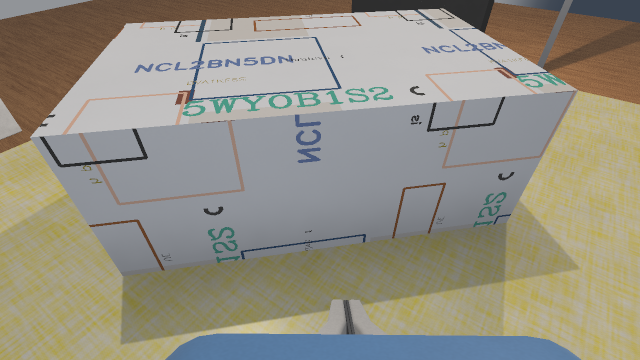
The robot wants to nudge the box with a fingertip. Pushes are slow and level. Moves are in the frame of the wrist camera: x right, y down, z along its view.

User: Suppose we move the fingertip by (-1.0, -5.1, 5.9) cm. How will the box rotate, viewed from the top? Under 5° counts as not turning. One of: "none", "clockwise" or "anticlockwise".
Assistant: none

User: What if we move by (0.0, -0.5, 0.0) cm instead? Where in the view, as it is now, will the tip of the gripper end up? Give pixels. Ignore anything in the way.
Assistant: (345, 301)

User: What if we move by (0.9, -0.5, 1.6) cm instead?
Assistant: (363, 287)

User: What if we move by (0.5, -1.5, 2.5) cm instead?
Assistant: (351, 260)
